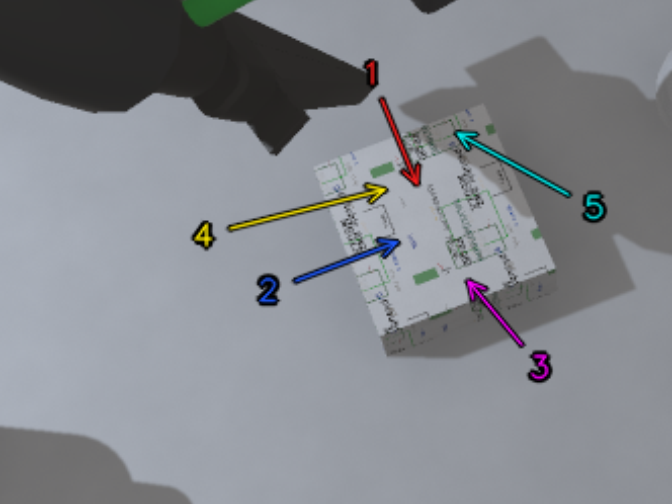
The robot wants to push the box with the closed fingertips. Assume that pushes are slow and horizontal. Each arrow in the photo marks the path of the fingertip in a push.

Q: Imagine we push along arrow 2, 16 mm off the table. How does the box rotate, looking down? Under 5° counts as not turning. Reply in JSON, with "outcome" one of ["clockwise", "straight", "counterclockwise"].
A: {"outcome": "straight"}
